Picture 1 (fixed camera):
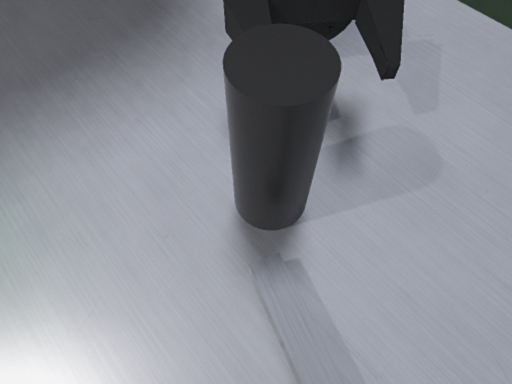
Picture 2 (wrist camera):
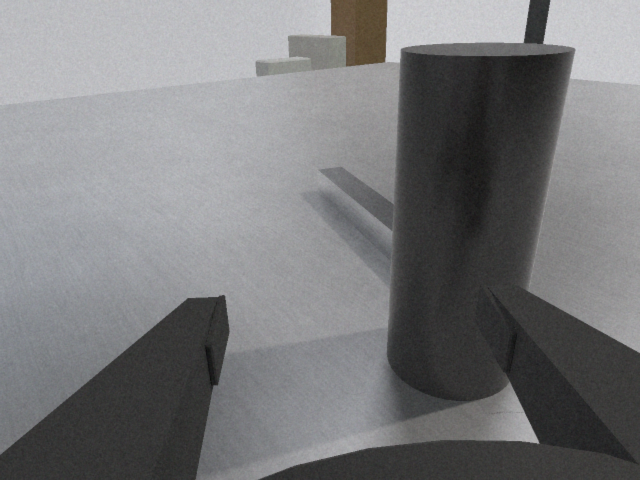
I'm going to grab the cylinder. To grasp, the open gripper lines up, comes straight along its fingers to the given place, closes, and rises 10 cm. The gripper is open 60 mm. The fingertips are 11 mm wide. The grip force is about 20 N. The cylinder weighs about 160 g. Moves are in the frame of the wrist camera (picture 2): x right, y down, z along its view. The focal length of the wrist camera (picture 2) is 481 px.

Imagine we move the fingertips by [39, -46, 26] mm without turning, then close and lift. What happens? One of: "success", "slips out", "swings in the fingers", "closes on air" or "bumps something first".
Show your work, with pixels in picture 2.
Open fingertips: [378, 142] and [580, 135]
Their height above the table: 83 mm
Way in: clear.
The fingers overlap it by 19 mm from their tips.
Width at the pads: 44 mm
Once gripped, the pads press on it about 10° from head-on.
Weight: about 160 g
Center of mass: [463, 225]
The pads can hold that.
Answer: success

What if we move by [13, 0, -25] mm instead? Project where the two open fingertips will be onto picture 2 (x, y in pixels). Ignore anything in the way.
[274, 333] and [591, 320]

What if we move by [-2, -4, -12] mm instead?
[209, 303] and [487, 292]

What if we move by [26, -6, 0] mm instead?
[337, 286] and [585, 277]
